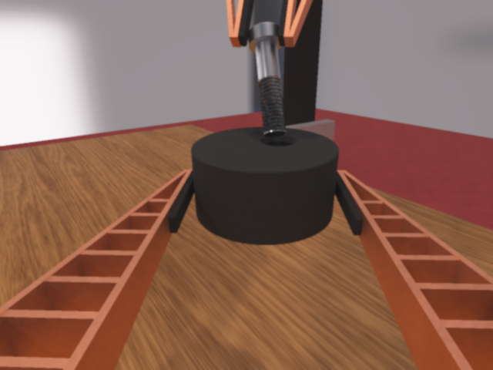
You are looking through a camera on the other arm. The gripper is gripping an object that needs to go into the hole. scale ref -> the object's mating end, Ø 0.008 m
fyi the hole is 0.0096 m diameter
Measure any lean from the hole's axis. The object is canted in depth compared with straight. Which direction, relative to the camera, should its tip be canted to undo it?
Away from the camera
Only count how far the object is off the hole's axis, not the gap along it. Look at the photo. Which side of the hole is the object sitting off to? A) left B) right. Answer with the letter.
A
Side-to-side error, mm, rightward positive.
-1.4 mm
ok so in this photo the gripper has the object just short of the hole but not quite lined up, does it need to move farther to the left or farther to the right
farther to the right
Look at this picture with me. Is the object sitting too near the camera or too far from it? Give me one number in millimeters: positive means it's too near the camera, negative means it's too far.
+2.2 mm
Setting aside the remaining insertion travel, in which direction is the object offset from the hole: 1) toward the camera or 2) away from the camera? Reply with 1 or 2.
1
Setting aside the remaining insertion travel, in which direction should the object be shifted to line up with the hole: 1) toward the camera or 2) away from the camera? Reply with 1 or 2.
2
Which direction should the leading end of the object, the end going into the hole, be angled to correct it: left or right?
left
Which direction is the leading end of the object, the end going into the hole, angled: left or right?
right
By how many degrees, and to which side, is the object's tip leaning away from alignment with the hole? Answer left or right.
7 degrees, right
